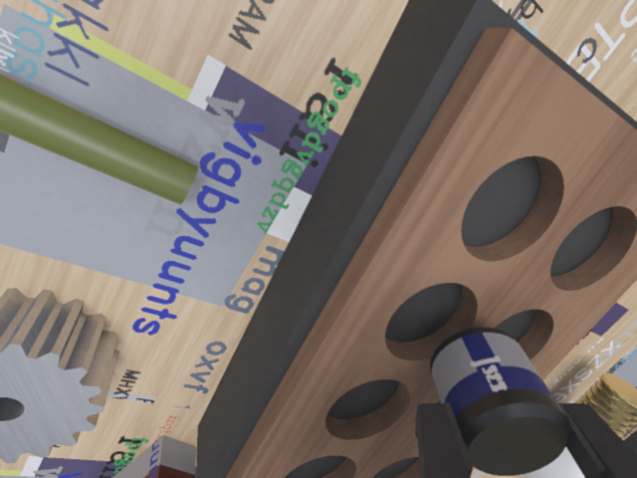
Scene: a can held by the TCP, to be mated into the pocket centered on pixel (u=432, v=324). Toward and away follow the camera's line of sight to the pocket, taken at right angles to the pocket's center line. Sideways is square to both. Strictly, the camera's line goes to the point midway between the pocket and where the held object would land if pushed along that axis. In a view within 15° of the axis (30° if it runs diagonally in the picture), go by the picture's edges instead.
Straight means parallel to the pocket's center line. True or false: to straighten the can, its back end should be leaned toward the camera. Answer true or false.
false

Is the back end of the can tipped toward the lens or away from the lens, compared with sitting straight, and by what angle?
Toward the lens, 11°

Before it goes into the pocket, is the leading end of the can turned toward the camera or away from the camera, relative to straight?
away

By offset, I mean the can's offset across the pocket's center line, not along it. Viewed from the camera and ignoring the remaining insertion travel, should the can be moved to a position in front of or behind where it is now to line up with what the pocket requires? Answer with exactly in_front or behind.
in_front

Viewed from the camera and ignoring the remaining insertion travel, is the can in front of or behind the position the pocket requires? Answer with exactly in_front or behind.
behind

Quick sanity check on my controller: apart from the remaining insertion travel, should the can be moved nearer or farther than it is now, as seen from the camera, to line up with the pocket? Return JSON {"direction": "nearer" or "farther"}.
{"direction": "nearer"}

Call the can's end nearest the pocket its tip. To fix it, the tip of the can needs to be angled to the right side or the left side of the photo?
It needs to be angled to the left side.

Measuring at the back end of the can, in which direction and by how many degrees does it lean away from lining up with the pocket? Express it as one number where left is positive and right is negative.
+11°

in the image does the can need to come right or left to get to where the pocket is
left
